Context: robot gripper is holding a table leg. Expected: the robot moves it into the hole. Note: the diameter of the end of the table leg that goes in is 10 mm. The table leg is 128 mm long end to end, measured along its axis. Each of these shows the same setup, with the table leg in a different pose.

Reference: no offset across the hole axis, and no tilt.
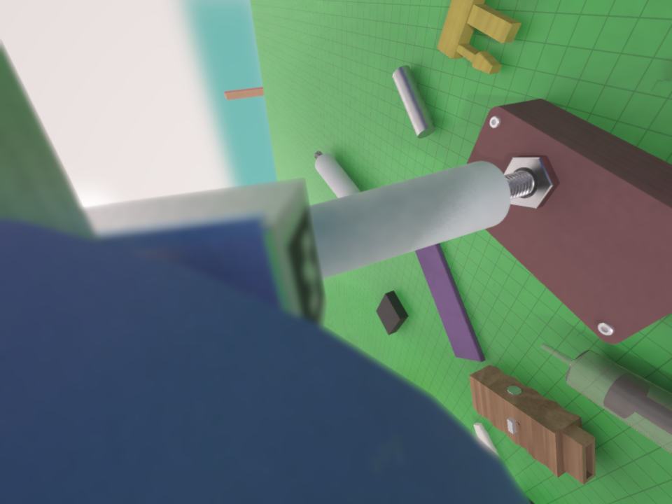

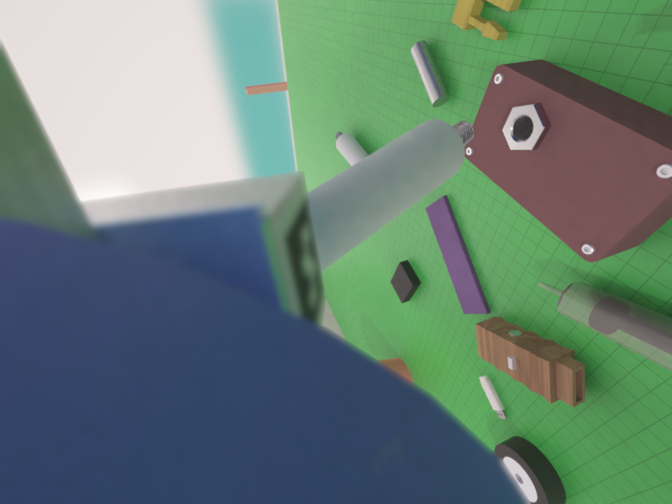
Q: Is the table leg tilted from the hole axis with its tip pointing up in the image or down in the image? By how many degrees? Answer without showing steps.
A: up, 14 degrees
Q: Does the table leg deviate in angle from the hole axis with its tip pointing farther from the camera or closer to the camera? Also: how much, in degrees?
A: farther, 18 degrees
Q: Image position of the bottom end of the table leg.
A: (464, 131)
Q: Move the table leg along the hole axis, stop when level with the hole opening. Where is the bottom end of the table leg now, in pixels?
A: (517, 121)

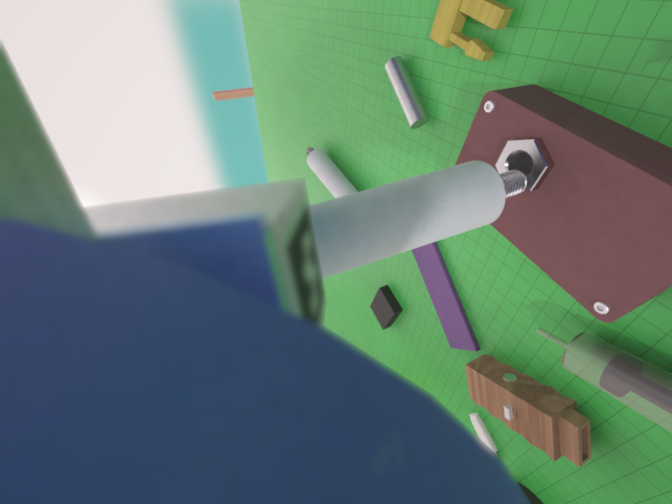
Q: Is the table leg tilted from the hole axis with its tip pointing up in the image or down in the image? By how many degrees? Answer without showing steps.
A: 0 degrees
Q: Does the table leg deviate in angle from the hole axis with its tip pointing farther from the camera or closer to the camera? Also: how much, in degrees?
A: 0 degrees
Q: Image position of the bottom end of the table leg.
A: (516, 181)
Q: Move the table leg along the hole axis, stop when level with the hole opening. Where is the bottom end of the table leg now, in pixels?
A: (517, 181)

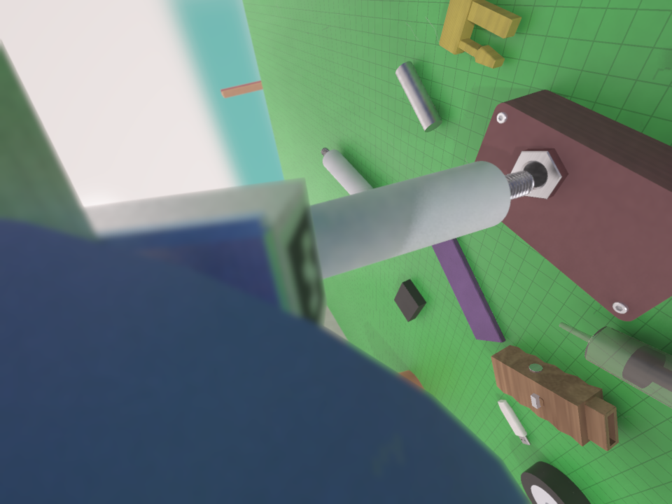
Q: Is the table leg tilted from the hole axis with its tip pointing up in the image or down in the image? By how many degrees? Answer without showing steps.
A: down, 5 degrees
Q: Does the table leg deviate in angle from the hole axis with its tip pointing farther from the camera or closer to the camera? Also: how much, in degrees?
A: farther, 3 degrees
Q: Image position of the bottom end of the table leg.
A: (523, 183)
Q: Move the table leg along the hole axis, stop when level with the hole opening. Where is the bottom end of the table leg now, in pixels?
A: (542, 175)

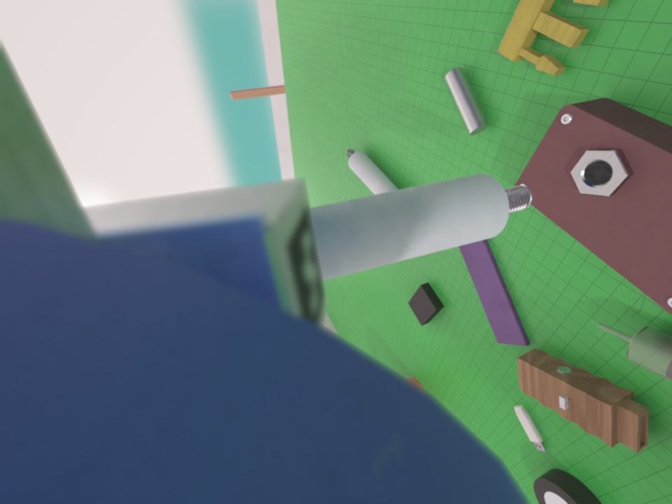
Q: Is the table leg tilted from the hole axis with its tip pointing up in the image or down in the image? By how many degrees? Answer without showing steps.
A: down, 3 degrees
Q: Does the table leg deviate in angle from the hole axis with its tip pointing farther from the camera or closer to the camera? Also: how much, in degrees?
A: farther, 2 degrees
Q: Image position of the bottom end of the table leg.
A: (521, 197)
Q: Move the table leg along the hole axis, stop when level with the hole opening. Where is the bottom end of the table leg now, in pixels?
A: (591, 175)

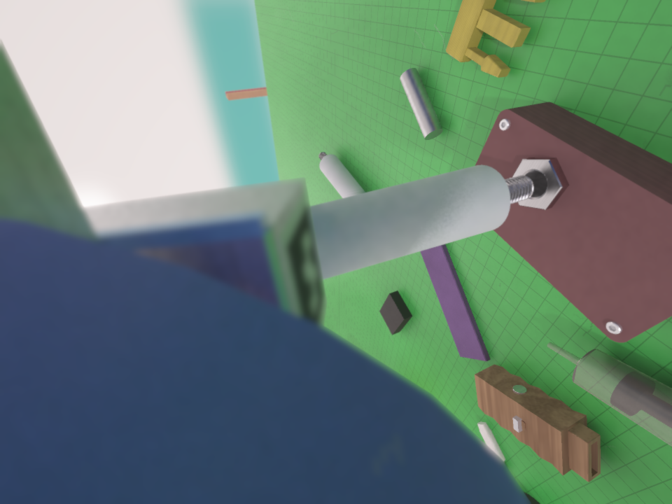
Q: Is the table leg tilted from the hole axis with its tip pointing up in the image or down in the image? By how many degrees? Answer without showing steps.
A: down, 1 degree
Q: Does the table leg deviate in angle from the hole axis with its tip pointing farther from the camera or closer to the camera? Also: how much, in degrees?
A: 0 degrees
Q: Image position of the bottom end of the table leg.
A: (522, 187)
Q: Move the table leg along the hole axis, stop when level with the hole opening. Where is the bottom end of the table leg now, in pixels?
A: (533, 184)

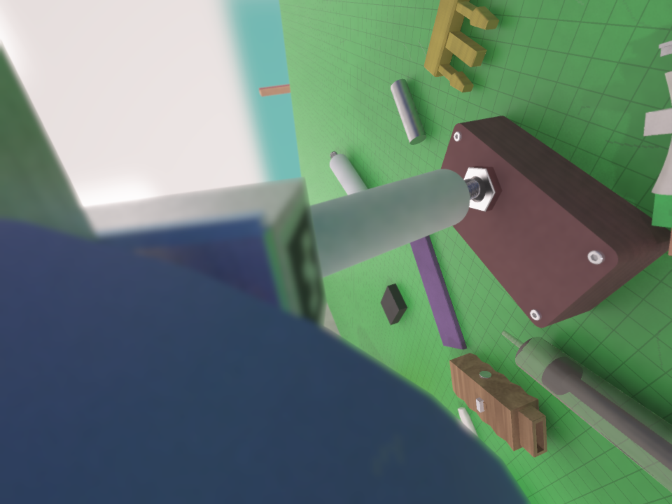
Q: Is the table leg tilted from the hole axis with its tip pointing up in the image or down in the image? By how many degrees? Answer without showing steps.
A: up, 3 degrees
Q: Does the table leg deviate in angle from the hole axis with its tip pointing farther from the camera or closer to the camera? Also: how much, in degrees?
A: farther, 20 degrees
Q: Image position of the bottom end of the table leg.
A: (470, 188)
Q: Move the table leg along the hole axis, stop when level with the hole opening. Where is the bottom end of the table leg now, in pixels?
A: (473, 188)

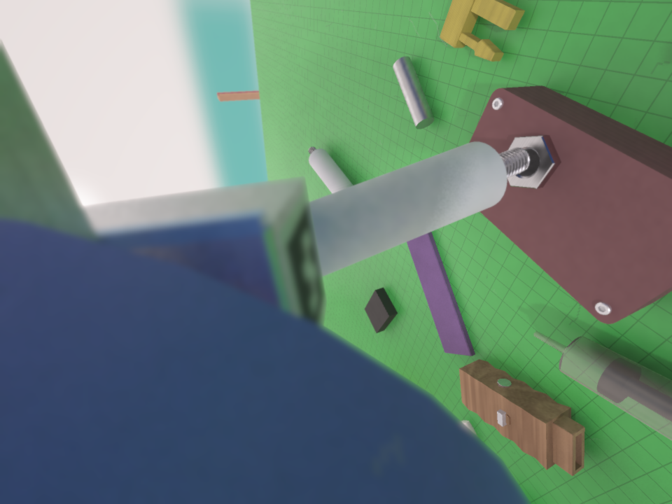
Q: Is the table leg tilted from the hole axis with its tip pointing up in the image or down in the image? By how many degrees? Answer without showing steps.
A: up, 8 degrees
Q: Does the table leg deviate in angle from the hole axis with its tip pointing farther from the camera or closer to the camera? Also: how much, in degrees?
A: closer, 2 degrees
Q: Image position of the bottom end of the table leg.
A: (518, 159)
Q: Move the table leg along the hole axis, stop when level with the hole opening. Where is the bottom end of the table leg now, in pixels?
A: (525, 158)
